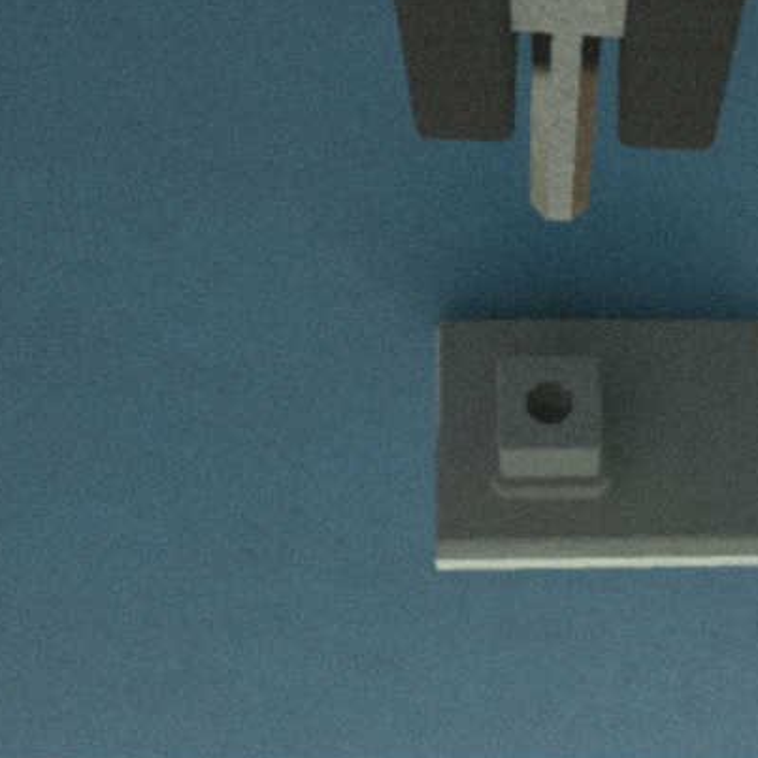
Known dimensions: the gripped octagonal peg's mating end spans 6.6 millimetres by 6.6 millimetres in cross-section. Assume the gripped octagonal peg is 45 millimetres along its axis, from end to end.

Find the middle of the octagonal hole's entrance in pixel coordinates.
(549, 401)
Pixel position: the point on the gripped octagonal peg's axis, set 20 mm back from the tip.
(564, 78)
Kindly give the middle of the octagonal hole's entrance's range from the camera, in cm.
20.4 cm
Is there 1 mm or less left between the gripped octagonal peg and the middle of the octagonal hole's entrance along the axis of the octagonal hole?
No
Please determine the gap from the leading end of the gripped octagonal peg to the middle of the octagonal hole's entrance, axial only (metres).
0.0610 m
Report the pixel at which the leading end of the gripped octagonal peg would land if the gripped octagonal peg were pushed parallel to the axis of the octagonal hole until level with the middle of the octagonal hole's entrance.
(555, 401)
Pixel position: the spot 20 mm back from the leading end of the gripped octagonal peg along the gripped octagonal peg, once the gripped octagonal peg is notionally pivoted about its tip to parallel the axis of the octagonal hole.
(561, 85)
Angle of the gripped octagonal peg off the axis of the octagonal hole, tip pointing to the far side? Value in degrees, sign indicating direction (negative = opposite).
-2
